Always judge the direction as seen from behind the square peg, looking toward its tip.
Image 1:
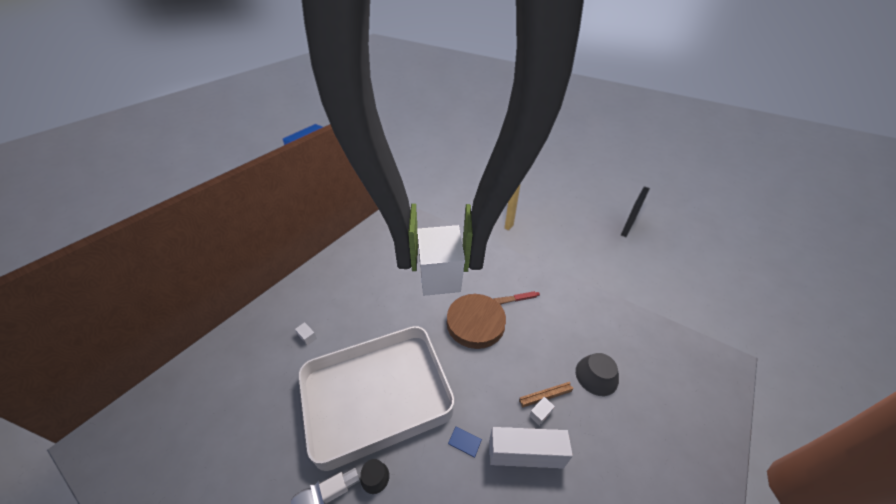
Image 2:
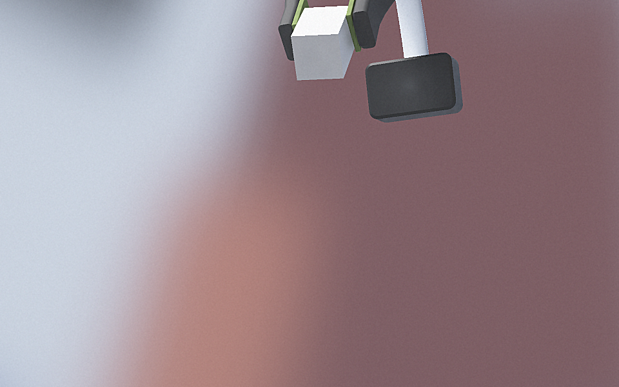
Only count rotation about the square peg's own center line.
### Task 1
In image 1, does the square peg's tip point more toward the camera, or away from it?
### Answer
Away
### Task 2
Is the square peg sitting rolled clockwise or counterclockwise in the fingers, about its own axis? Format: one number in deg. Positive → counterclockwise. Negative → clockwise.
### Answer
7
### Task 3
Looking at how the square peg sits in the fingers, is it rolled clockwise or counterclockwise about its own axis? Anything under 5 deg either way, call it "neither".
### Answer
Counterclockwise
